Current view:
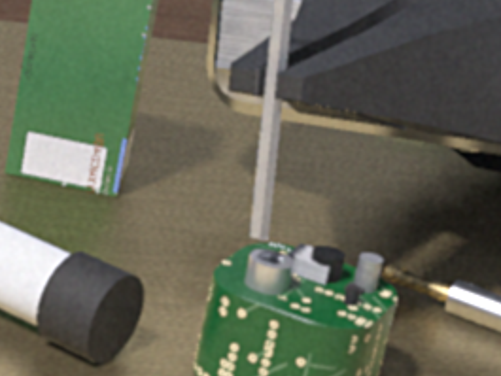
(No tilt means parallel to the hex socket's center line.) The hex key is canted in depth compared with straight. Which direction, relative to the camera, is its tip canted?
Toward the camera
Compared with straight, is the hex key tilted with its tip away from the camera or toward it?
It's tilted with its tip toward the camera.
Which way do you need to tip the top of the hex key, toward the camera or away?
toward
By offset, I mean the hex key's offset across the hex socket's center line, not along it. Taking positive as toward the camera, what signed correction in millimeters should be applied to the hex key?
-4.3 mm
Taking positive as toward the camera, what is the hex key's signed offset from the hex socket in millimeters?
+4.3 mm
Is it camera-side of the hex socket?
Yes.
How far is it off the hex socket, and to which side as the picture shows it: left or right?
3.7 mm to the left
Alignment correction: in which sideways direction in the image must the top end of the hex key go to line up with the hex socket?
Right
